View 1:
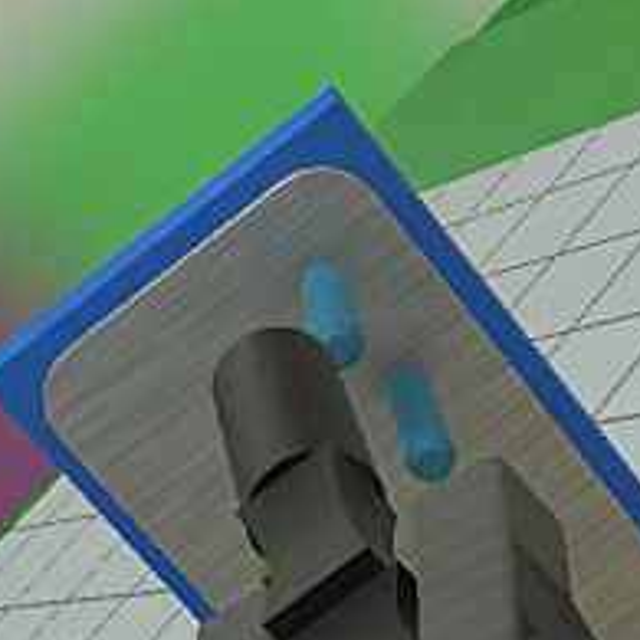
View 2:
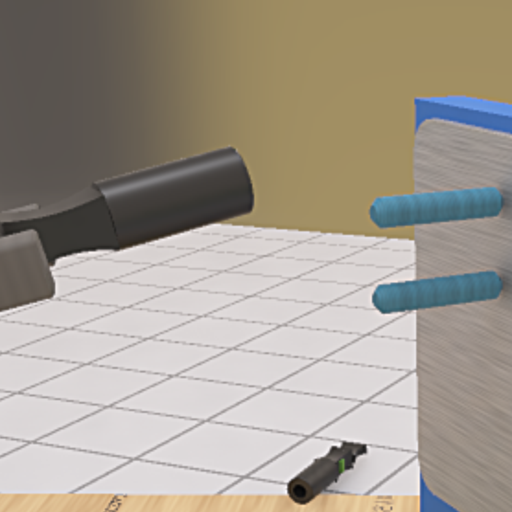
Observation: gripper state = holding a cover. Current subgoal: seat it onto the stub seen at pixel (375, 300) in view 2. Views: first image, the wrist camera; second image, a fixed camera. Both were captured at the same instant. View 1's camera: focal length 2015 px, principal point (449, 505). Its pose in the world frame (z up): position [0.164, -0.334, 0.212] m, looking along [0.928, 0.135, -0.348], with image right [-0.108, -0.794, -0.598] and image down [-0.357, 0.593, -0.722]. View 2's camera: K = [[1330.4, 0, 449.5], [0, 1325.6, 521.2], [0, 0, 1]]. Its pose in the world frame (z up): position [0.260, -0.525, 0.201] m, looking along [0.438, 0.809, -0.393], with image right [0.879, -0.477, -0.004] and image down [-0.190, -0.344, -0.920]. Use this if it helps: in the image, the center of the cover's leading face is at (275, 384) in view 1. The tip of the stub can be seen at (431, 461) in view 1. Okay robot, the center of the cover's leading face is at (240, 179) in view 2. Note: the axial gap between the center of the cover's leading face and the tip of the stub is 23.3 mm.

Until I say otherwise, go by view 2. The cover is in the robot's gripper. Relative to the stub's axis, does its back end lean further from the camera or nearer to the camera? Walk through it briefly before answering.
If it were straight, the cover would be seen about 71° from end-on
It's seen about 73° from end-on
Its back end leans 73 - 71 = 2° further from the camera, so its leading end points nearer to the camera
Answer: further
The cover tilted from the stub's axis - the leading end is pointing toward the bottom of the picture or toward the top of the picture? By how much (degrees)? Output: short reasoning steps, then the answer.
Leading end at (240, 179)
30 mm back along its center line: (71, 226)
If it were straight, that would be at (64, 194)
The difference has a component of 32.9 px toward the bottom of the picture
At about 6.35 px/mm, that's 32.9 / 6.35 = 5.2 mm
Its back end leans asin(5.2 / 30) = 10° that way, so its leading end points toward the top of the picture
Answer: 10 deg up
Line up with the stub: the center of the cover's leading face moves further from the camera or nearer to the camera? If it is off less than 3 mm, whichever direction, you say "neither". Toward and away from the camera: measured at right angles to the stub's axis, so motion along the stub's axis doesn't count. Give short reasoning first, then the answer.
View 2: leading end at (240, 179), stub at (375, 300)
View 1: leading end at (275, 384), stub at (431, 461)
Let g be the gap along the axis, d the offset away from view 2's camera, and s the offset downward in view 2
s ≈ -23.3 mm
In view 2 it looks 20.1 mm out along the axis: 0.91 g + 0.41 d + 0.02 s = 20.1
In view 1 it looks -11.6 mm across the axis (right is positive): -0.83 d + 0.56 s = -11.6
Solving: g = 23.4 mm, d = -1.7 mm
Answer: neither
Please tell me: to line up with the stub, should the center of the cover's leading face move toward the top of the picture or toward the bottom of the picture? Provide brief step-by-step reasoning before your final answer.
Leading end at (240, 179), stub at (375, 300)
Gap along the axis ≈ 23.3 mm
Pushed straight on, it lands at (364, 169)
Its miss has a component of 130.8 px toward the top of the picture
Scale that way ≈ 5.62 px/mm
Offset = 130.8 / 5.62 = 23.3 mm
Answer: down
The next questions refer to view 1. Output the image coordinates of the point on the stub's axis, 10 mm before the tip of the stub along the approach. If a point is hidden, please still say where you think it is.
(441, 495)
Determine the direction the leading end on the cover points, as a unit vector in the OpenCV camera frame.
[-0.21, -0.48, 0.85]
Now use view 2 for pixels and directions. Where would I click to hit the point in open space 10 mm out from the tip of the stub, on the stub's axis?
(325, 306)
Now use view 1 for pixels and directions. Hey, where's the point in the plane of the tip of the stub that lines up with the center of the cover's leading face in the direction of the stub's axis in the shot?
(268, 314)
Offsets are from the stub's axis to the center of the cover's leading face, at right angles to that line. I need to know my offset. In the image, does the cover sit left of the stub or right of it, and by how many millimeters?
Left of it, 13.4 mm
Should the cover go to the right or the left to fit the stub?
It should go to the right.
